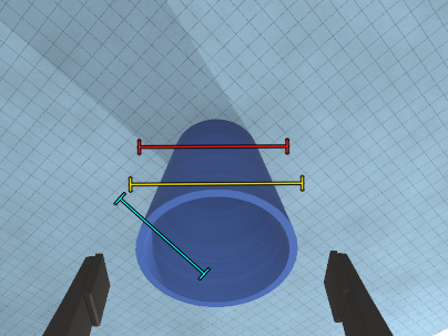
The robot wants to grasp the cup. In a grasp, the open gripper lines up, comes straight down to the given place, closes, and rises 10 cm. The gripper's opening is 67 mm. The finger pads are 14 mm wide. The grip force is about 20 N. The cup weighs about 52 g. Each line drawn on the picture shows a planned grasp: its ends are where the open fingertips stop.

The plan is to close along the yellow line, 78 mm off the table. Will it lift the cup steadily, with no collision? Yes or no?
No
